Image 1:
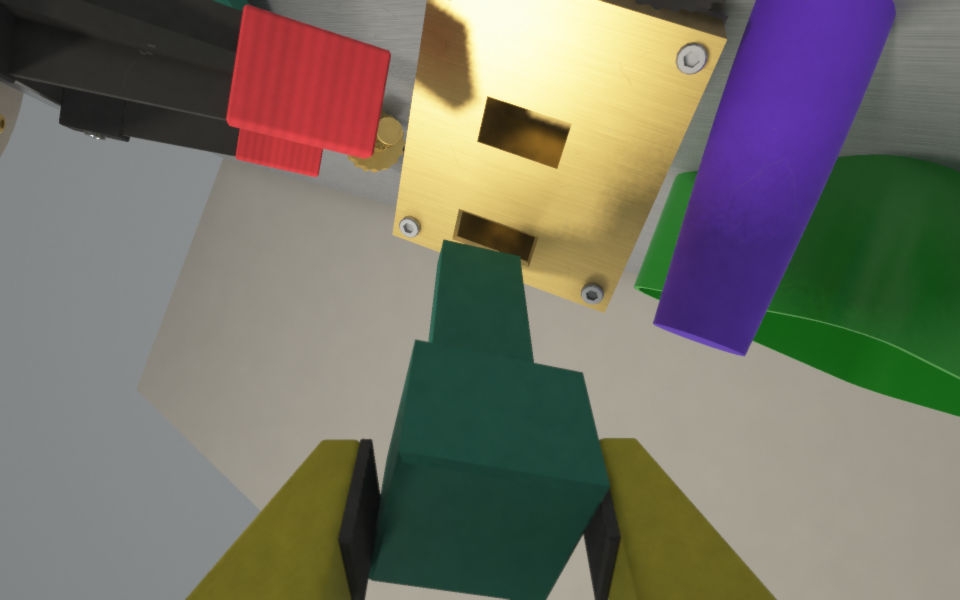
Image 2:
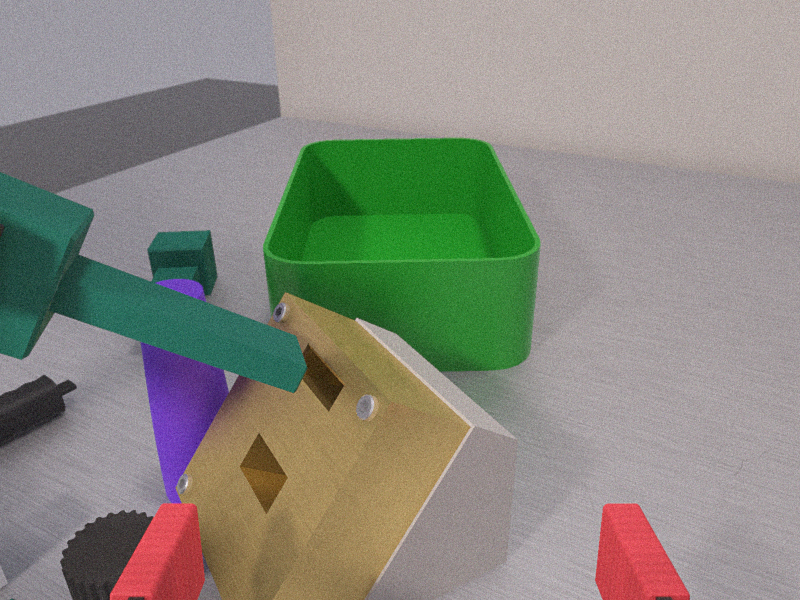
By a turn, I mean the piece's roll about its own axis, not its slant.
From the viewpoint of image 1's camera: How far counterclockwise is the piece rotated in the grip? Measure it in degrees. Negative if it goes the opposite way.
-14
